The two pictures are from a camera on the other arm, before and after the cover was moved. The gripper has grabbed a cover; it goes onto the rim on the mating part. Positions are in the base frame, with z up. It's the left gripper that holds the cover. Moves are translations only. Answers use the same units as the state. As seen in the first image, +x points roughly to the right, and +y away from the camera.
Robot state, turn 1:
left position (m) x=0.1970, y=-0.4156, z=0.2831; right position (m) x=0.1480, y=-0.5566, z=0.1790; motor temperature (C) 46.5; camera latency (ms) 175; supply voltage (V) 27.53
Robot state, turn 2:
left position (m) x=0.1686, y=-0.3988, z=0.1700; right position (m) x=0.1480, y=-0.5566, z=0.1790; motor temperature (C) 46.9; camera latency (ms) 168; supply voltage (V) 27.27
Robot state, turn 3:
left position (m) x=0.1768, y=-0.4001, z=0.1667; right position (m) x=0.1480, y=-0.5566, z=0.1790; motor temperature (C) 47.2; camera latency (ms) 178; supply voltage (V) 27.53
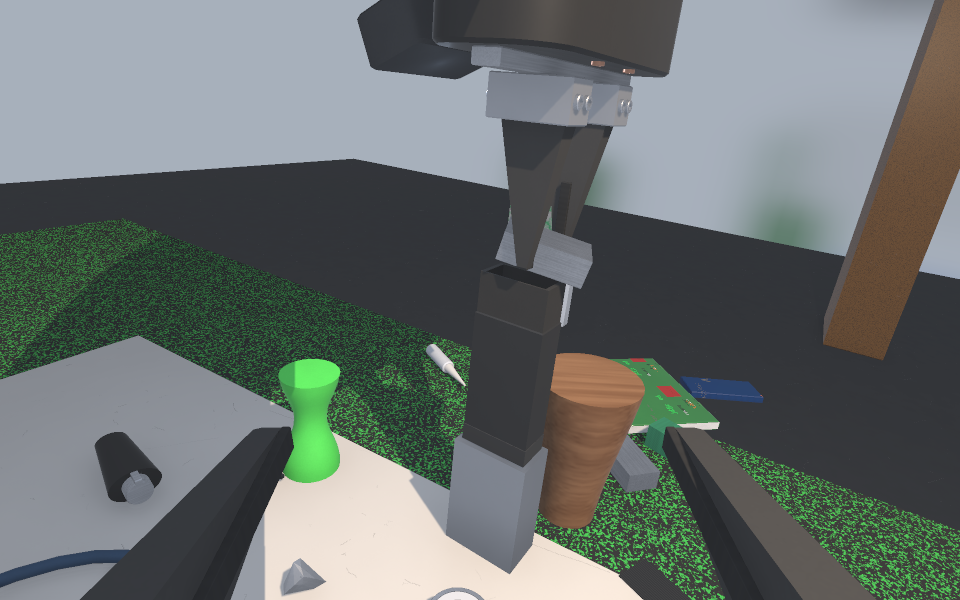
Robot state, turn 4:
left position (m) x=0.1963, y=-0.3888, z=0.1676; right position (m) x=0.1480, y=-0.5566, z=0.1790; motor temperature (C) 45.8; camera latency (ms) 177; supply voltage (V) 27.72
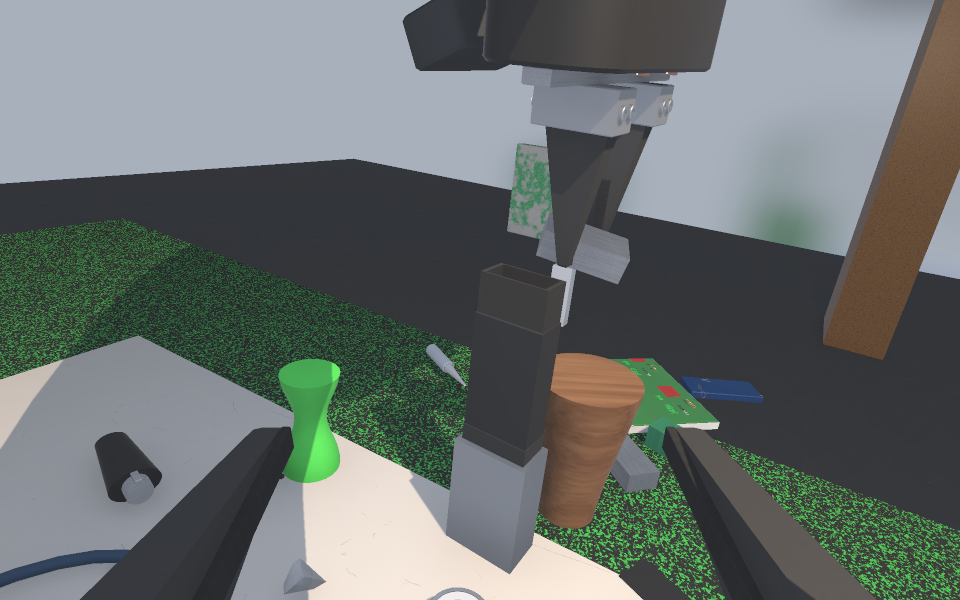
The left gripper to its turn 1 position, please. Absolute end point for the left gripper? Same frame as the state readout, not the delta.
x=0.1970, y=-0.4156, z=0.2831

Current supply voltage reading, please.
27.72 V
